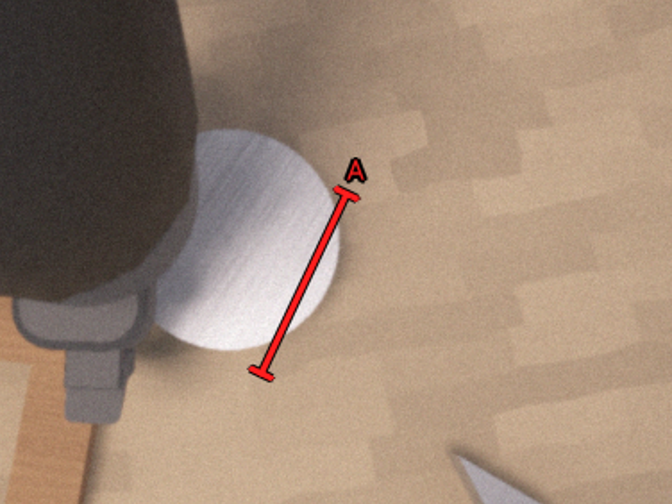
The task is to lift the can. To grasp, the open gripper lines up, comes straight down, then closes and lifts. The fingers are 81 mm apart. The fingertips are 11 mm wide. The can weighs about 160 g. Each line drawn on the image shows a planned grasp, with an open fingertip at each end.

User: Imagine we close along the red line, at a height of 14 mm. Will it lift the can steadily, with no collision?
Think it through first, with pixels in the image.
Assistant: Open fingertips: (261, 373) and (346, 193)
Way in: clear.
The fingers overlap it by 21 mm from their tips.
They meet a corner or a slope.
That's too steep for friction to hold.
Answer: No.
